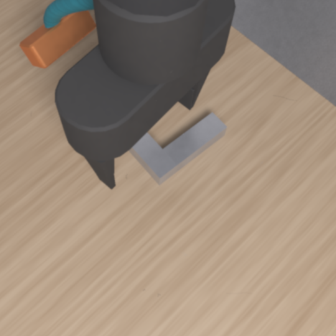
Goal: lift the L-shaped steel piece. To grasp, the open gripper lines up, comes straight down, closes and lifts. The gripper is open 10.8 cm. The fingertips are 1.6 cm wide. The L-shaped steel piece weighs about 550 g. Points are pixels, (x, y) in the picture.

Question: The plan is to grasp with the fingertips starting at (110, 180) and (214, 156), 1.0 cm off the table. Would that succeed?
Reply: No.
